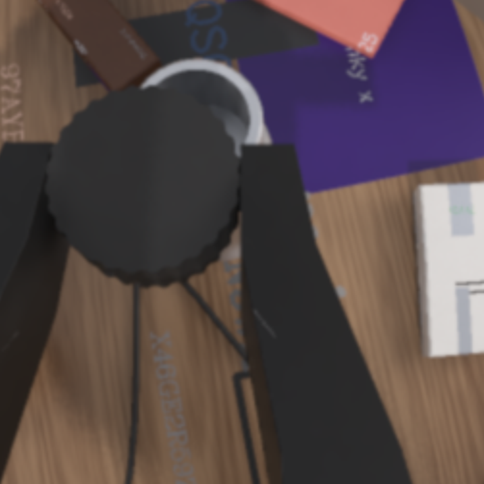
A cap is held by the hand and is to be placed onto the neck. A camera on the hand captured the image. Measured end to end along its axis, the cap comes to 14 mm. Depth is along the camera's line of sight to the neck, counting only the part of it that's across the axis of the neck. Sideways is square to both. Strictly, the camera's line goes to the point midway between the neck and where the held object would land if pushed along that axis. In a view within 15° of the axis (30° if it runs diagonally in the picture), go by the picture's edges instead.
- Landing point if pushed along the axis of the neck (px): (154, 204)
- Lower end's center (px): (152, 201)
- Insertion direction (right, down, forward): [0.03, 0.40, 0.92]
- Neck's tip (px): (194, 120)
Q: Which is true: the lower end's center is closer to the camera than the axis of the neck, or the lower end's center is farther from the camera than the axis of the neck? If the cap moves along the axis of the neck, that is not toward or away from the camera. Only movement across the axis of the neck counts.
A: Closer
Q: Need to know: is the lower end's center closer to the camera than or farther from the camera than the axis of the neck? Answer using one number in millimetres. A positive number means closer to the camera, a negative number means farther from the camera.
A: 11.2
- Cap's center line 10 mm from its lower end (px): (145, 183)
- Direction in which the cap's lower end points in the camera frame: [0.00, 0.45, 0.89]
